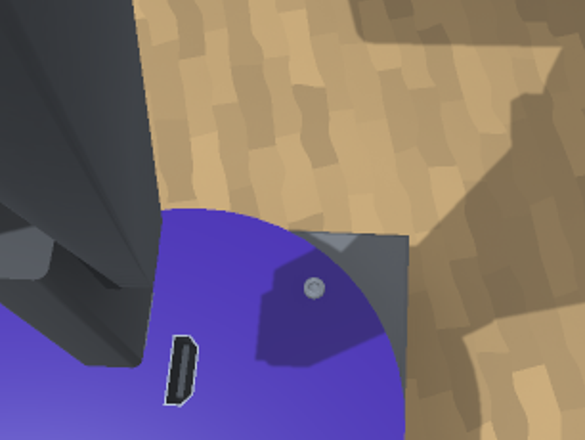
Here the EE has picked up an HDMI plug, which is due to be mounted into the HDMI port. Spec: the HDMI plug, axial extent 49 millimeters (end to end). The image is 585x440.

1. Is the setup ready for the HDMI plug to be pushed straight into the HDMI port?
Yes. It's lined up and straight, so slide it straight in.
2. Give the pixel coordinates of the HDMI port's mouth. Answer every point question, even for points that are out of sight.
(182, 370)
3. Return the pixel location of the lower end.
(136, 320)
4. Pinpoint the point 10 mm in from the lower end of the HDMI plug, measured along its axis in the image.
(120, 301)
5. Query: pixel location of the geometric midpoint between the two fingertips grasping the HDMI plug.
(75, 254)
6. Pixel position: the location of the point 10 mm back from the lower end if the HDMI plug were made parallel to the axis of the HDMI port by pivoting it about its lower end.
(119, 301)
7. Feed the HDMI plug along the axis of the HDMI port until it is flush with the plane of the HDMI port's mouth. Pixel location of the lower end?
(182, 369)
